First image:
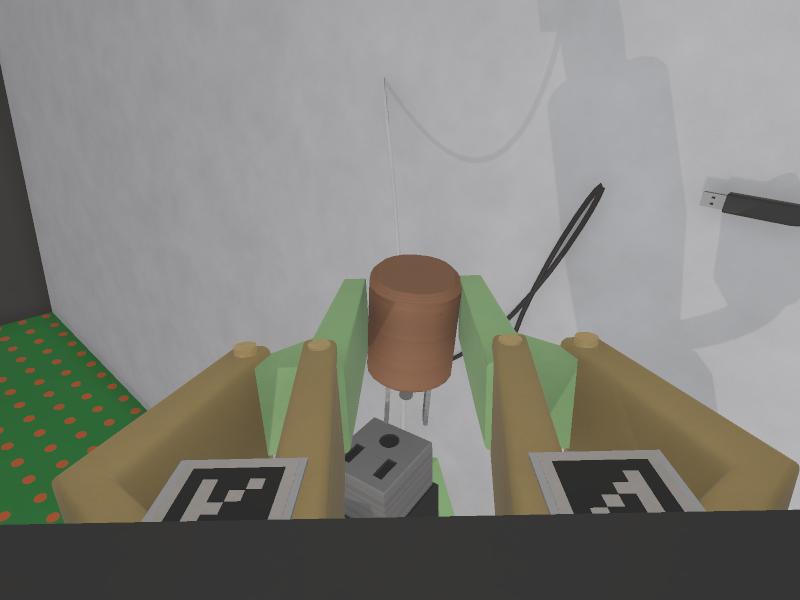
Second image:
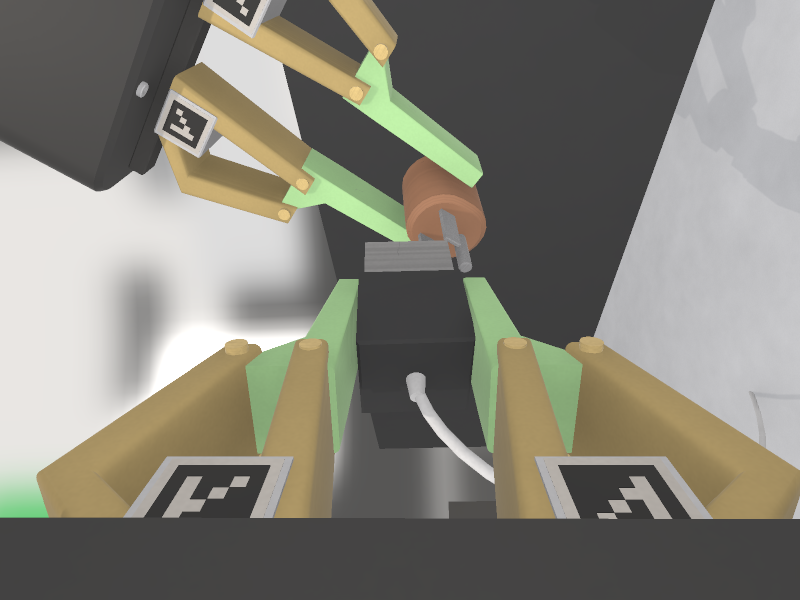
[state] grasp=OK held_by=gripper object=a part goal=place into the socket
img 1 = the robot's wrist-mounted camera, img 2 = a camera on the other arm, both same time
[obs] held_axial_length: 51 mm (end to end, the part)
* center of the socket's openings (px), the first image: [378, 451]
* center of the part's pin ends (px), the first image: [405, 408]
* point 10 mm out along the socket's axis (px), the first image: [377, 426]
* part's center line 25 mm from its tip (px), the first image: [410, 347]
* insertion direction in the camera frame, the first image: [0.03, 0.91, 0.42]
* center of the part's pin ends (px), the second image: [452, 261]
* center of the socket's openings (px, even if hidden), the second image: [406, 271]
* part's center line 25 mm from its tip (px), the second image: [444, 219]
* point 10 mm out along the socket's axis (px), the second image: [404, 255]
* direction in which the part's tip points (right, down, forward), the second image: [0.05, 0.70, -0.71]
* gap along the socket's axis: 6.1 mm
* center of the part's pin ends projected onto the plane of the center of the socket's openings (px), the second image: [455, 271]
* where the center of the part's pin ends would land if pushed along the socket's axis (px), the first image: [406, 422]

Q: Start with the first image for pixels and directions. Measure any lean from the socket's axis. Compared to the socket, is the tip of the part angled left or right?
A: Left.

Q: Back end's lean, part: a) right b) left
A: a

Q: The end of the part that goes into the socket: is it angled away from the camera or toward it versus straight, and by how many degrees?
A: Away from the camera, 4°

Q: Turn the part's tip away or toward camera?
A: toward

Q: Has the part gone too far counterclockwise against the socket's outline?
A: Yes

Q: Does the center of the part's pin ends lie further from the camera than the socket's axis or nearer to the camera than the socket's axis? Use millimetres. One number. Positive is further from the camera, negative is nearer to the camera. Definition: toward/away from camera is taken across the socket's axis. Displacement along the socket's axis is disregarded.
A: 13.5

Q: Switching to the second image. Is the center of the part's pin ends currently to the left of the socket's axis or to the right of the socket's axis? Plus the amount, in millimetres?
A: right, 16.3 mm

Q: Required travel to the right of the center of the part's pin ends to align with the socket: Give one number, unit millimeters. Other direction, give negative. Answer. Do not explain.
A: -16.3
